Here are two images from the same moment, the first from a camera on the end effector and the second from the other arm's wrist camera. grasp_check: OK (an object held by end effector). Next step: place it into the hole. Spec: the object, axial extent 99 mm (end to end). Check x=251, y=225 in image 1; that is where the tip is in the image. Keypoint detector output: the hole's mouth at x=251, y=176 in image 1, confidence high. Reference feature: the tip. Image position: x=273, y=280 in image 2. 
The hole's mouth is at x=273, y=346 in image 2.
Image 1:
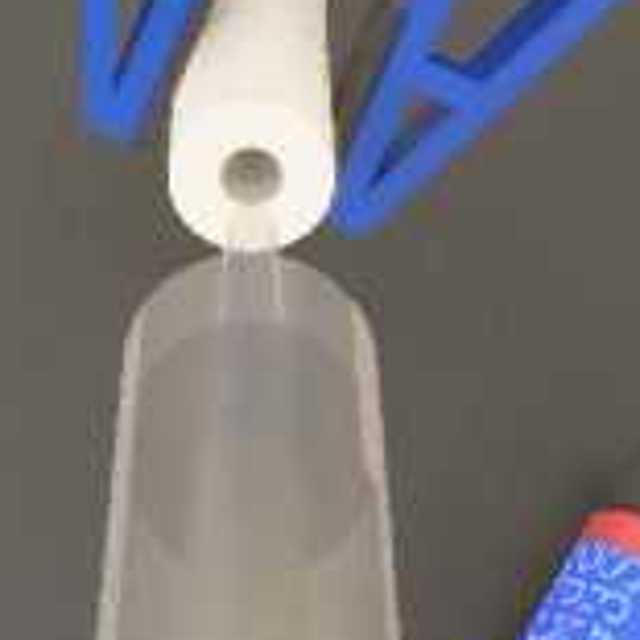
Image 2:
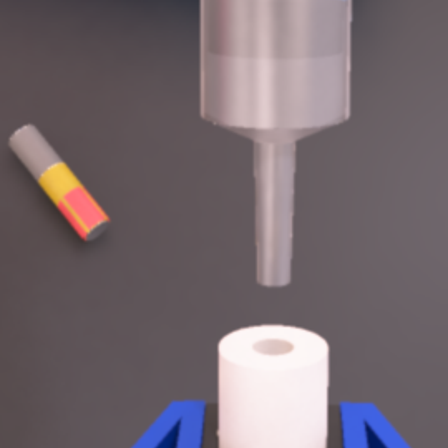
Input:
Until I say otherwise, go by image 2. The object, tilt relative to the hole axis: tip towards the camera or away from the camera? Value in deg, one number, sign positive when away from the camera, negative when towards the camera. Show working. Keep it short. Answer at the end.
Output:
Tip at x=273, y=280
30 mm back along its center line: x=275, y=33
If it were straight, that would be at x=275, y=33
The difference has a component of 0.1 px away from the camera
At about 0.87 px/mm, that's 0.1 / 0.87 = 0.1 mm
Its back end leans asin(0.1 / 30) = 0° that way
So: 0
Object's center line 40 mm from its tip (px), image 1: x=248, y=529
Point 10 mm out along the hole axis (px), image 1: x=250, y=236
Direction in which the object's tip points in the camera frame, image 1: [0.03, -0.33, 0.95]
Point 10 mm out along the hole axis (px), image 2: x=273, y=267
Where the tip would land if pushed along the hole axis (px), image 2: x=273, y=346
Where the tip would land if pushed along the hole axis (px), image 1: x=251, y=176
